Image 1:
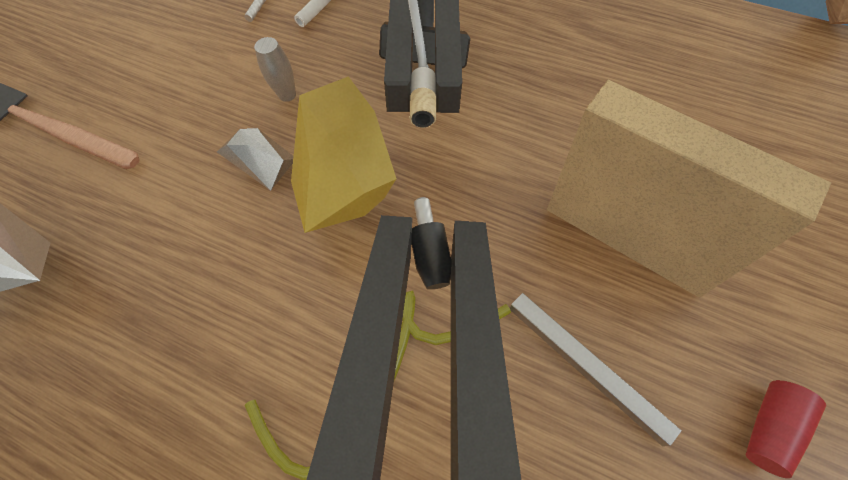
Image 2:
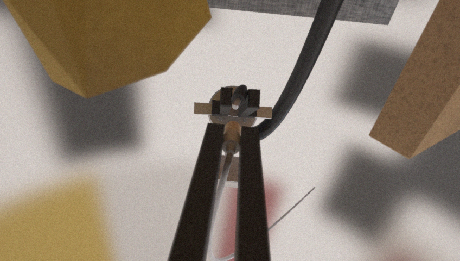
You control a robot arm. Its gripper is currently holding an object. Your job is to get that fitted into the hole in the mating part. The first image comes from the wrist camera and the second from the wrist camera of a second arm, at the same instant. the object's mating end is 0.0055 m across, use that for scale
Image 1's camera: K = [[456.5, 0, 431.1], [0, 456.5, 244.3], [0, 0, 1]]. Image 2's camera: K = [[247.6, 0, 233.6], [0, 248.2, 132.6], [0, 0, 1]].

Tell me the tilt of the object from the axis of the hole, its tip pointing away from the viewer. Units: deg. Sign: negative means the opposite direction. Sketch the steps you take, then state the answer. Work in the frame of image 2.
Tip at (234, 107)
30 mm back along its center line: (242, 89)
If it were straight, that would be at (236, 94)
The difference has a component of 6.1 px toward the viewer
At about 1.05 px/mm, that's 6.1 / 1.05 = 5.8 mm
Its back end leans asin(5.8 / 30) = 11° that way, so its tip points away from the viewer
So: 11
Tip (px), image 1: (421, 199)
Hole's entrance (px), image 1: (422, 119)
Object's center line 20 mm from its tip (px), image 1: (431, 253)
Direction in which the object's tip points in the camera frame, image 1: [-0.18, -0.94, 0.29]
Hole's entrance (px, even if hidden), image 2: (232, 127)
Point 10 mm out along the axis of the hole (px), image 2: (233, 120)
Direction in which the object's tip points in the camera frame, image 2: [-0.24, 0.63, -0.74]
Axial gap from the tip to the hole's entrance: 40.7 mm
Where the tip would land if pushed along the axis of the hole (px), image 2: (232, 131)
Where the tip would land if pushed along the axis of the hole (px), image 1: (422, 113)
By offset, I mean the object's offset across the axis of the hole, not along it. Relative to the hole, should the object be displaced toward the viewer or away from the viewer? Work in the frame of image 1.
Away from the viewer
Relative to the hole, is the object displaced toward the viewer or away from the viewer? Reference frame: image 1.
Toward the viewer
